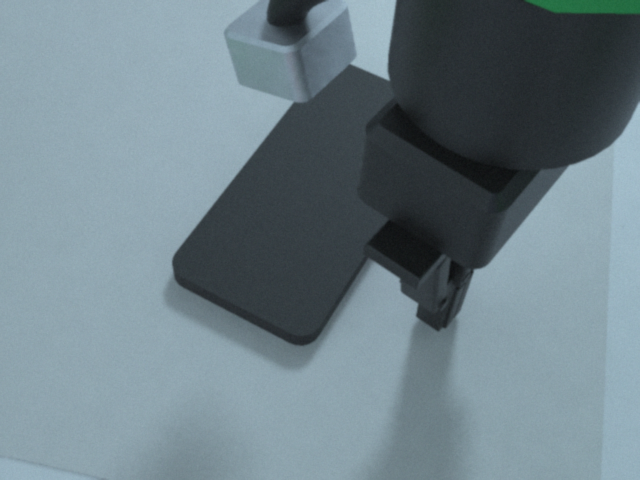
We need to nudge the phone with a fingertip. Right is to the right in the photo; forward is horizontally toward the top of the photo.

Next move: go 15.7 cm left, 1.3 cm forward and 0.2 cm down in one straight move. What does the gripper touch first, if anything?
The phone
